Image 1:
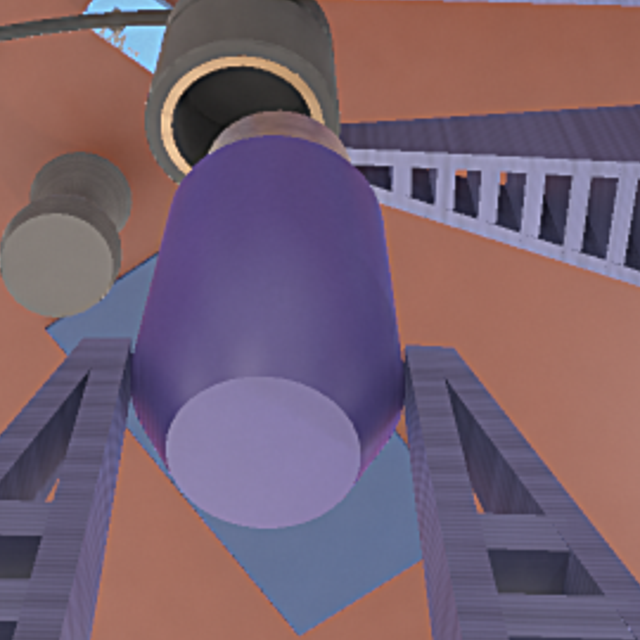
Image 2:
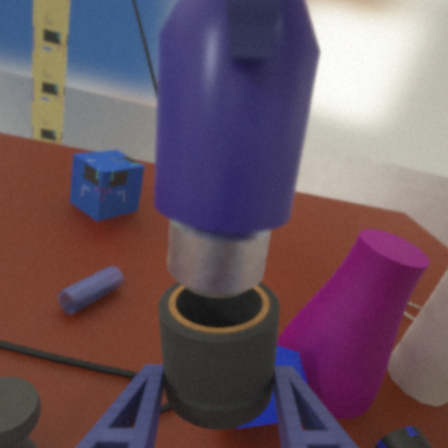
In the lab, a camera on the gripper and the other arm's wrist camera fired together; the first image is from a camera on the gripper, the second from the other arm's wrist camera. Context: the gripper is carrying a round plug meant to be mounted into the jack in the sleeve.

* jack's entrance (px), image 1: (242, 128)
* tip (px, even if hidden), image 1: (279, 167)
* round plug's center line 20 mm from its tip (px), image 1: (273, 265)
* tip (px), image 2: (214, 280)
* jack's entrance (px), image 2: (219, 301)
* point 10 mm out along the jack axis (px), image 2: (219, 256)
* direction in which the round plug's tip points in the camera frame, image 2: [-0.10, 0.90, 0.42]
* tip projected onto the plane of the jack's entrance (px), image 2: (214, 314)
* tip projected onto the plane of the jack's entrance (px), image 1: (279, 133)
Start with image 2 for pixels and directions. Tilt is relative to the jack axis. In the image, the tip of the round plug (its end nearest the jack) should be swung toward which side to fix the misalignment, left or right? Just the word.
right
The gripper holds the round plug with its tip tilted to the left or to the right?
The tip is tilted to the left.
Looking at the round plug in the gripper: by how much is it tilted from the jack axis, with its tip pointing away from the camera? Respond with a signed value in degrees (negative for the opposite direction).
-1
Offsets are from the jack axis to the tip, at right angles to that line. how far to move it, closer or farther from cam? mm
farther, 4.6 mm
